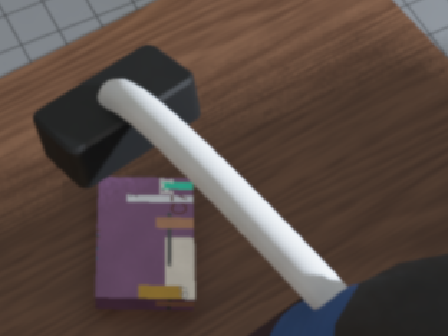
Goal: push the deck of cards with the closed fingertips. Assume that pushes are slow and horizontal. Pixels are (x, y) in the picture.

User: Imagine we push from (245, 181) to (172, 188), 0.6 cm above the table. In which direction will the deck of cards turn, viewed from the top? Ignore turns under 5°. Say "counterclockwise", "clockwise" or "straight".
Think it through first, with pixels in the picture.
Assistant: In the picture, it goes mostly left.
The center of mass is at (145, 242).
The push's line passes above the center of mass.
Pushing left, above the center of mass, turns it counterclockwise.
Answer: counterclockwise
